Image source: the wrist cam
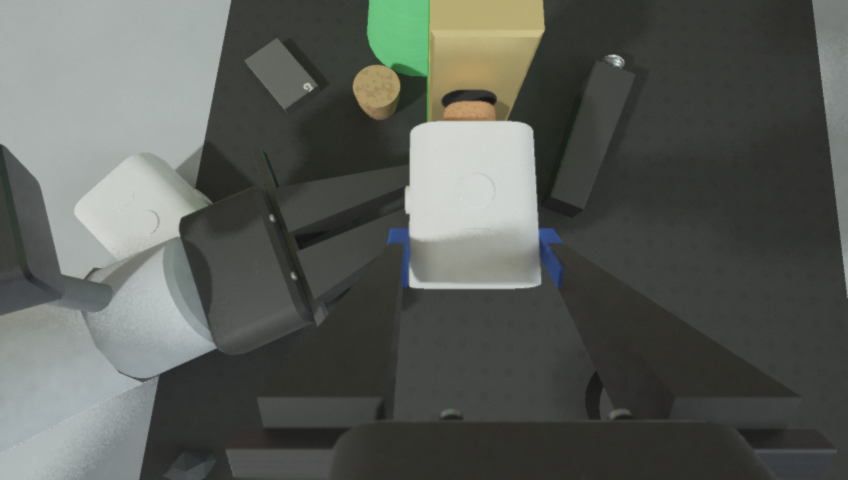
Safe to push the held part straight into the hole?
Yes. It's lined up and straight, so guide it straight in.
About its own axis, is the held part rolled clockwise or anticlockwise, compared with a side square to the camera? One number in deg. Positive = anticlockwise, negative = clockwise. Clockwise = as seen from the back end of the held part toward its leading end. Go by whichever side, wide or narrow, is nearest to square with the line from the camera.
-7
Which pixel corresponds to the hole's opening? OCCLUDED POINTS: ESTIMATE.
[469, 100]
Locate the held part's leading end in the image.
[469, 110]
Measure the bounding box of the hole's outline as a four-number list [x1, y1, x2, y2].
[443, 90, 495, 110]
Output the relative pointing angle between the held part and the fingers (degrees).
54
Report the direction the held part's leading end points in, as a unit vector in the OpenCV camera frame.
[0.00, -0.98, 0.19]
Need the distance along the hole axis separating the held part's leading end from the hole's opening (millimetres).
5.3
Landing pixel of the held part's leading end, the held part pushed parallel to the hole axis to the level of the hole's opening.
[469, 100]
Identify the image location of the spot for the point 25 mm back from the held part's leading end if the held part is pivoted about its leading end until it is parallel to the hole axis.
[470, 158]
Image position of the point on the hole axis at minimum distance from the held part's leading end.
[469, 110]
